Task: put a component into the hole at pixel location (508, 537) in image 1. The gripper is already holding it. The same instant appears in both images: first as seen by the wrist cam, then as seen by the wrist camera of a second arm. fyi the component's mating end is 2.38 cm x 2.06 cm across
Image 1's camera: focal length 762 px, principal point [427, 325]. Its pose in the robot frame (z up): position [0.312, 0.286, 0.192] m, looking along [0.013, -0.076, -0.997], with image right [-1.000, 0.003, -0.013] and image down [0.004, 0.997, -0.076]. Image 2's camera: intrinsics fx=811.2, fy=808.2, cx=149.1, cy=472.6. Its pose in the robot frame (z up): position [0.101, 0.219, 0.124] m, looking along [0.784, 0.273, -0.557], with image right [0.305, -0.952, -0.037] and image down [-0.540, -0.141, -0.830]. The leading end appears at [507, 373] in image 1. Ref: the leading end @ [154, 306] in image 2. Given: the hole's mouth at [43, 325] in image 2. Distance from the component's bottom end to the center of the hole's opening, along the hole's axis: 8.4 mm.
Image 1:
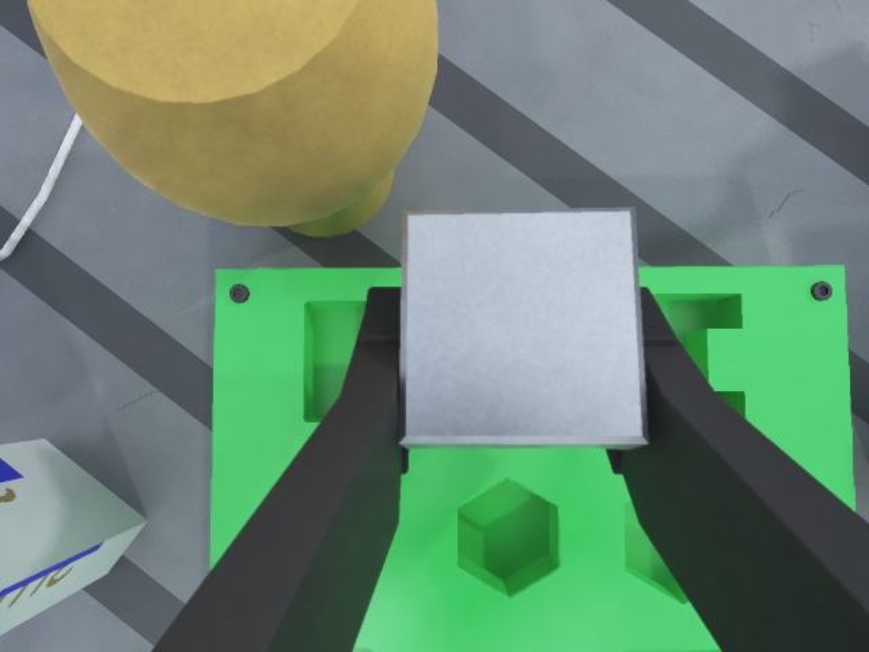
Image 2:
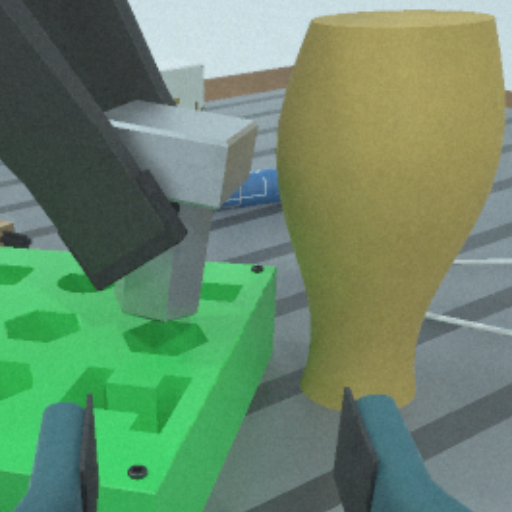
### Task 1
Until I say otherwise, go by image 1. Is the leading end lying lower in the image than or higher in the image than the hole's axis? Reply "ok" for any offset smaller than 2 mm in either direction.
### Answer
Higher

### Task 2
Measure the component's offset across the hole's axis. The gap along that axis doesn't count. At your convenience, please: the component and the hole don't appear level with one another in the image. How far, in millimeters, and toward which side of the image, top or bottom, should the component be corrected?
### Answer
Toward the bottom, 33.8 mm

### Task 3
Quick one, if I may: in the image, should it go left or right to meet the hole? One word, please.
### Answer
right

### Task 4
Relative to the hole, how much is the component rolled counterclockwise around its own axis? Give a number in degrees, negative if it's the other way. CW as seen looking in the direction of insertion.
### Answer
0

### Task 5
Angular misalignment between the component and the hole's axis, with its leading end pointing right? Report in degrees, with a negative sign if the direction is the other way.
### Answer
3

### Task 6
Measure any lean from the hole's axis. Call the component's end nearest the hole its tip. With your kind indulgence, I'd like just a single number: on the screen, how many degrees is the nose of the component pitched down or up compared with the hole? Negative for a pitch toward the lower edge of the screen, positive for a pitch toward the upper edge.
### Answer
-8°

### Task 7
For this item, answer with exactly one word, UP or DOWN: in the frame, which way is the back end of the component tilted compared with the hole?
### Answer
UP
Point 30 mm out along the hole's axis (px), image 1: [524, 573]
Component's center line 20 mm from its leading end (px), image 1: [511, 355]
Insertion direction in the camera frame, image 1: [0.01, 0.08, 1.00]
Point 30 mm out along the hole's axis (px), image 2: [30, 220]
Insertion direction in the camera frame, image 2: [0.04, 0.83, 0.56]
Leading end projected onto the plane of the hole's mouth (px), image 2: [155, 335]
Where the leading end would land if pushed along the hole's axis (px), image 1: [503, 373]

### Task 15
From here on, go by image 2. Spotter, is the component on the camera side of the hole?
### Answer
Yes

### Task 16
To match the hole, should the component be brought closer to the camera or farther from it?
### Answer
Farther
